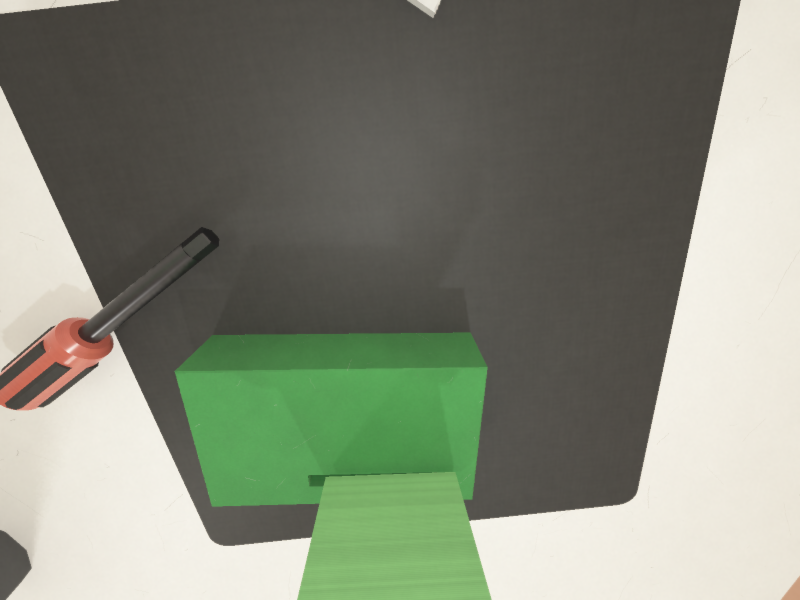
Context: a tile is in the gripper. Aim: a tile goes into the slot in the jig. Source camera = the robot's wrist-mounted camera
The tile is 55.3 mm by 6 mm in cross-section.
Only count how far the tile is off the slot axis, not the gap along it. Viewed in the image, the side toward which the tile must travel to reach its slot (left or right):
Left
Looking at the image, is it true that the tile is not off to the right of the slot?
No
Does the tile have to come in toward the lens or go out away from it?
out
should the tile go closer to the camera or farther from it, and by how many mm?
farther from the camera, 2.7 mm
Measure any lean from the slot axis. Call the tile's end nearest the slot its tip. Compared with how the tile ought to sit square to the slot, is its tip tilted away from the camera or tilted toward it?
Away from the camera
